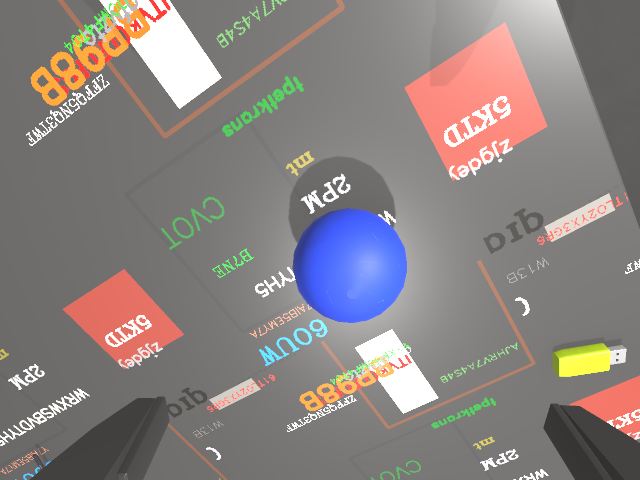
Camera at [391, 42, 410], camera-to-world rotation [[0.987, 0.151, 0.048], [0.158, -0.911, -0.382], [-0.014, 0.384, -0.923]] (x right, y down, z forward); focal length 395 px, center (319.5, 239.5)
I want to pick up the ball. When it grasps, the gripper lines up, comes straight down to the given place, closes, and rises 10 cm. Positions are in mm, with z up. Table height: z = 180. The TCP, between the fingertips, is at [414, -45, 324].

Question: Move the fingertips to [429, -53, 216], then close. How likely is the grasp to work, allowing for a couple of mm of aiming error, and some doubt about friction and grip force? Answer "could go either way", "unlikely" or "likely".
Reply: likely

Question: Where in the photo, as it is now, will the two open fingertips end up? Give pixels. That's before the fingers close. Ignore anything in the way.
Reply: [266, 270] and [465, 273]

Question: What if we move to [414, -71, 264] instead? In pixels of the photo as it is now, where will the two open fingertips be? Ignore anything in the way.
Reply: [216, 348] and [456, 352]

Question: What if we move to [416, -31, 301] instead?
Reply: [199, 321] and [531, 327]
